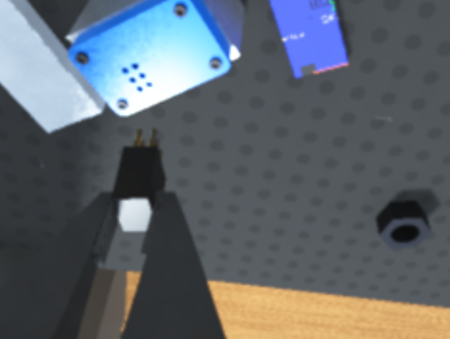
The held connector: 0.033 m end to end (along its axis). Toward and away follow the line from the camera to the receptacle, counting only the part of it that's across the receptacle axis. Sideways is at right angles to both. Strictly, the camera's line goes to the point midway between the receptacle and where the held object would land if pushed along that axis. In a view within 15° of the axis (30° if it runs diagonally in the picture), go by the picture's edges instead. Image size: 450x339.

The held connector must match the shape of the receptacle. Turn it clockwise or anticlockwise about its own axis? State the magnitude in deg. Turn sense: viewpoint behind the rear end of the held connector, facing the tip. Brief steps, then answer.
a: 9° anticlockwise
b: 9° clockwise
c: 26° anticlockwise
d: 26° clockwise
Across its tip, its midline runs from (140, 141) to (159, 140)
Matched to the receptacle, that would run from (142, 144) to (157, 138)
So it's rolled about 26° clockwise
=> c
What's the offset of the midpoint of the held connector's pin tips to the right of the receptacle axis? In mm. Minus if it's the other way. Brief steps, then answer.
Tip at (150, 141), receptacle at (137, 78)
Gap along the axis ≈ 47.7 mm
Pushed straight in, it lands at (170, 68)
Its miss has a component of 28.7 px to the right
Scale that way ≈ 2.45 px/mm
Offset = 28.7 / 2.45 = 11.7 mm
=> 11.7
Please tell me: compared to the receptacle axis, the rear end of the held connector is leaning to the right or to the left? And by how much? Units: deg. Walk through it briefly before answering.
Tip at (150, 141)
30 mm back along its center line: (136, 207)
If it were straight, that would be at (132, 203)
The difference has a component of 5.7 px to the right
At about 3.3 px/mm, that's 5.7 / 3.3 = 1.7 mm
Its rear end leans asin(1.7 / 30) = 3° that way, so its tip points to the left
=> right, 3°
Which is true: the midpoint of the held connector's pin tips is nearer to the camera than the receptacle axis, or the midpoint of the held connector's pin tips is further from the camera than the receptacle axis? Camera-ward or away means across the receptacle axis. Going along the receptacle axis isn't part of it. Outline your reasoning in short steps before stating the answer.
Tip at (150, 141), receptacle at (137, 78)
Gap along the axis ≈ 47.7 mm
Pushed straight in, it lands at (170, 68)
Its miss has a component of 20.0 px nearer to the camera
Scale that way ≈ 1.93 px/mm
Offset = 20.0 / 1.93 = 10.4 mm
=> nearer
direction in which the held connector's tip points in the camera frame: [-0.04, -0.73, 0.68]
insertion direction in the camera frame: [-0.01, -0.68, 0.73]
